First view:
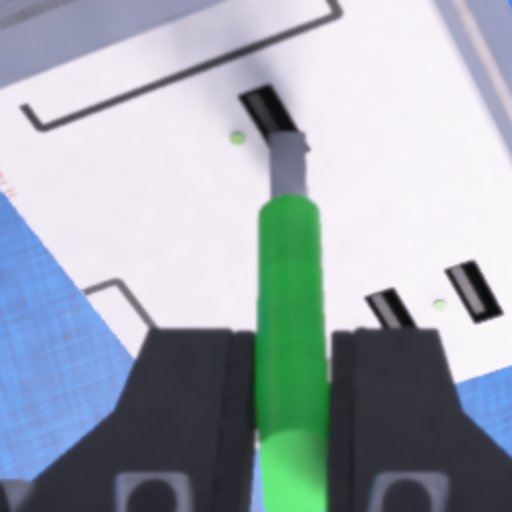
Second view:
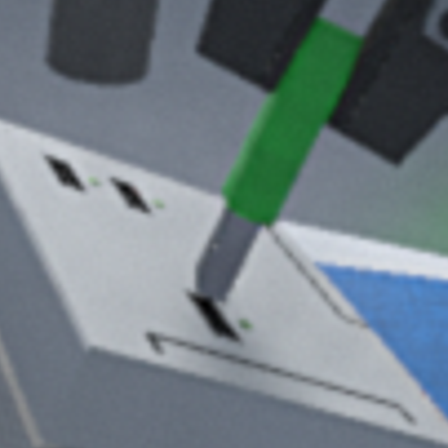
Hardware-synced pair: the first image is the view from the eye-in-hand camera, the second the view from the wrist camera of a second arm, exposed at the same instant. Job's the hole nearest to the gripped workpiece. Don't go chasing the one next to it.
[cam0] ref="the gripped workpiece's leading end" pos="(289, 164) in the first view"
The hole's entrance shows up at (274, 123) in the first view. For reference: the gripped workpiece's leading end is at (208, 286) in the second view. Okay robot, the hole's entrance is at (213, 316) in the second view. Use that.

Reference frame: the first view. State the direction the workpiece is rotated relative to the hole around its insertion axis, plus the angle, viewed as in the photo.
clockwise, 23.5°

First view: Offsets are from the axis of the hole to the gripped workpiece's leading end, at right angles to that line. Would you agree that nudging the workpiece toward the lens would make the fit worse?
No

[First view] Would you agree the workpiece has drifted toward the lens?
No

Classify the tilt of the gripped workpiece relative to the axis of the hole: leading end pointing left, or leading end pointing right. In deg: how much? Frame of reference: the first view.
2.1° left

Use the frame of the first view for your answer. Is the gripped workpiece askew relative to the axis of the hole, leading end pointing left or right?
Left

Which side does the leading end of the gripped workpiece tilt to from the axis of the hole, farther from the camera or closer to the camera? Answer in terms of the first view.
Closer

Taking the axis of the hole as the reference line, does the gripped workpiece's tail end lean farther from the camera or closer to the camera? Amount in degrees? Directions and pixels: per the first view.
5.6° farther

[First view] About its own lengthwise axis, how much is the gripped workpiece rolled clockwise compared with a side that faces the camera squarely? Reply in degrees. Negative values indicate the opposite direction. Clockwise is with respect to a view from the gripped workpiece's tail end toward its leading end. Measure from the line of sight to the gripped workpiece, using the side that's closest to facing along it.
-1.2
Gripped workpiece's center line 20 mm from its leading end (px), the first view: (291, 301)
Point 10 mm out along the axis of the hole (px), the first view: (272, 180)
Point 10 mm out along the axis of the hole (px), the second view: (247, 253)
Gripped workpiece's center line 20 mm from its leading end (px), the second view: (271, 156)
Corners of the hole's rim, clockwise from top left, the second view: (183, 289), (212, 298), (244, 343), (213, 334)
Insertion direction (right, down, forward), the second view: [-0.46, 0.81, 0.37]
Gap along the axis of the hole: 2 mm
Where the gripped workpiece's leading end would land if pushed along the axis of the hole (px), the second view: (202, 297)
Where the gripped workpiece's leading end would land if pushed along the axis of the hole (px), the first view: (289, 154)
